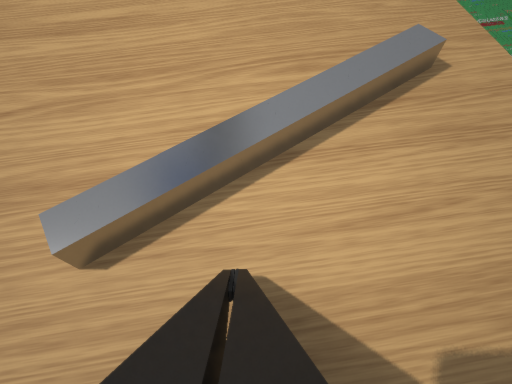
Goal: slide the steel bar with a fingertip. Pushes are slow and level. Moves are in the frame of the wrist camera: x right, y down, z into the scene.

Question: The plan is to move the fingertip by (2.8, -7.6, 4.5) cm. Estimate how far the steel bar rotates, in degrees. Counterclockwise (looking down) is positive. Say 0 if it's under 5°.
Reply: 0
